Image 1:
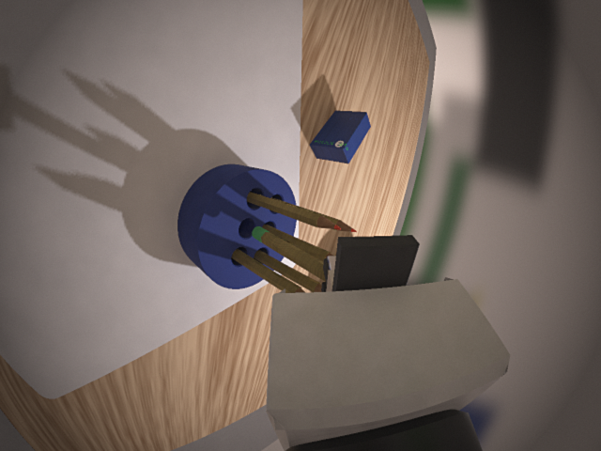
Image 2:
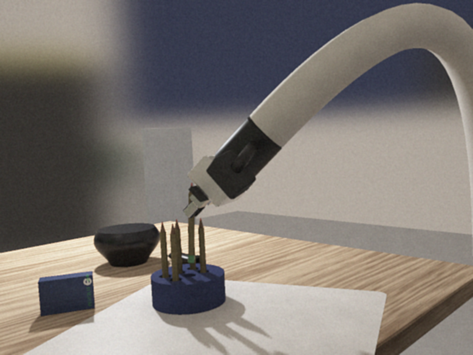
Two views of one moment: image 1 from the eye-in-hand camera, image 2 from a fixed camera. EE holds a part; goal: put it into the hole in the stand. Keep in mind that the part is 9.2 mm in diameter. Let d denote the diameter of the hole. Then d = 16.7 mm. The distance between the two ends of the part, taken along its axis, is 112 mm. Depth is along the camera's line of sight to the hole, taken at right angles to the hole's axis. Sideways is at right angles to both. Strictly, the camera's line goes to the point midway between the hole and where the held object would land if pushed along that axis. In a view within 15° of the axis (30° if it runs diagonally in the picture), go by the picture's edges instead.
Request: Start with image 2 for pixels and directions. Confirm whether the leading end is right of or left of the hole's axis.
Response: right
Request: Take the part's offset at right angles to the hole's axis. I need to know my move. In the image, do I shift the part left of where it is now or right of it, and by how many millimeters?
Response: Left of it, 3 mm
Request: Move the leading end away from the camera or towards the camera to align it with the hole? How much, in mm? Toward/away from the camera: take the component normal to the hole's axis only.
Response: 9 mm away
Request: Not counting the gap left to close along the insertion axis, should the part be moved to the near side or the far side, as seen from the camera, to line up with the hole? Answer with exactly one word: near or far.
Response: far
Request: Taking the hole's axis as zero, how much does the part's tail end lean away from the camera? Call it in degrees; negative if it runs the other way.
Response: 0
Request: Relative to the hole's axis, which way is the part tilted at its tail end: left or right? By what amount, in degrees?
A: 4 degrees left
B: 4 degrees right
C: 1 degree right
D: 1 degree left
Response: B
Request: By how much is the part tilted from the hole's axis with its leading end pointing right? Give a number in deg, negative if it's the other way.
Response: -4
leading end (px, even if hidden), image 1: [256, 231]
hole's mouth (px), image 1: [247, 228]
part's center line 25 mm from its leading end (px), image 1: [279, 245]
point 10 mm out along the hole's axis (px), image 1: [255, 232]
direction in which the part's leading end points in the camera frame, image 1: [-0.71, -0.33, 0.62]
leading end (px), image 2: [191, 262]
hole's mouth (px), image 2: [190, 275]
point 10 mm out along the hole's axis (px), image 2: [189, 268]
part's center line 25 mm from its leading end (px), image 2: [191, 245]
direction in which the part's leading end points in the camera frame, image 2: [-0.02, 1.00, 0.08]
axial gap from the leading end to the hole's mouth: 20 mm
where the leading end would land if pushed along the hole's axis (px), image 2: [191, 276]
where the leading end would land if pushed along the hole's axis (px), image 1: [240, 223]
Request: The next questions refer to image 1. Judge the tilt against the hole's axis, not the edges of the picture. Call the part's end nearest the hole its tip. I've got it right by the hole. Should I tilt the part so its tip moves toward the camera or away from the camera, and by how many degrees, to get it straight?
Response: Tip toward the camera, 2°
